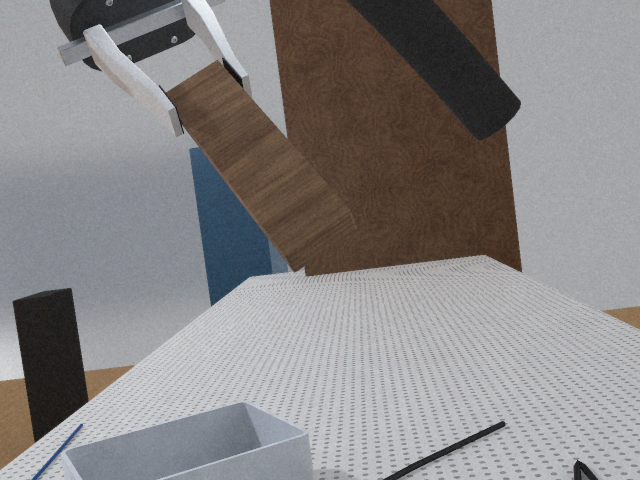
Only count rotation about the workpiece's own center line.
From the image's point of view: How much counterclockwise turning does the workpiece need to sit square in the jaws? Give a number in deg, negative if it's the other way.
-11

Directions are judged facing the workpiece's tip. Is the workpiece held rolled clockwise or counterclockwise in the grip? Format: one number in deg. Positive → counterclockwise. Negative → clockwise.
11

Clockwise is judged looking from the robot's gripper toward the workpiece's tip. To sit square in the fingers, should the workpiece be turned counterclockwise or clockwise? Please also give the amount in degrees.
counterclockwise, 11°

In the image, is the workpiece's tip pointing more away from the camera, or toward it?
toward
